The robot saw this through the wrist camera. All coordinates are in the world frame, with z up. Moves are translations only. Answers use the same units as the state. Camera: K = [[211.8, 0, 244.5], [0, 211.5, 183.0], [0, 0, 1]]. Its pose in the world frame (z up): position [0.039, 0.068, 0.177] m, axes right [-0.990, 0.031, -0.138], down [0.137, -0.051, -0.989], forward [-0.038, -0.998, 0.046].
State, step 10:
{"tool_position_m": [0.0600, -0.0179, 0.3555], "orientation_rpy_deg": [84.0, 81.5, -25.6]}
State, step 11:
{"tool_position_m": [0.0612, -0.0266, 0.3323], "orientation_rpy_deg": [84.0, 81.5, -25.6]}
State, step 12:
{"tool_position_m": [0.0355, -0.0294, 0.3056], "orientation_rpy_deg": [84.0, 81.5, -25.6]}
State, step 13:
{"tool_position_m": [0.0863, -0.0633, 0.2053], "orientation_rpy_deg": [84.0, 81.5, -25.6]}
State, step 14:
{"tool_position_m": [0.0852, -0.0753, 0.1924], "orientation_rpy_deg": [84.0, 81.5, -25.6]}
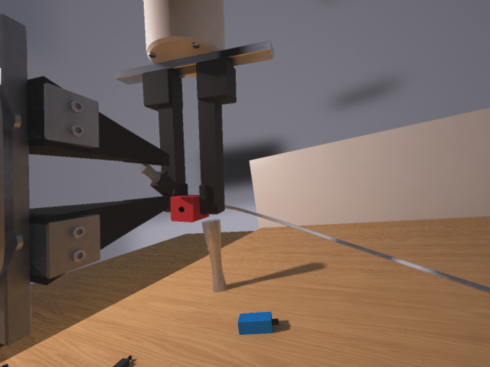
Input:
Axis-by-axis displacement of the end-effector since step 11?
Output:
[0.0240, -0.0487, -0.1399]
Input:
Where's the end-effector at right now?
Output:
[0.0852, -0.0753, 0.1924]
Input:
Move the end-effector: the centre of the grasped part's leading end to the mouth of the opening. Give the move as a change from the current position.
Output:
[-0.0031, -0.0007, -0.0114]
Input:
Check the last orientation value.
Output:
[84.0, 81.5, -25.6]
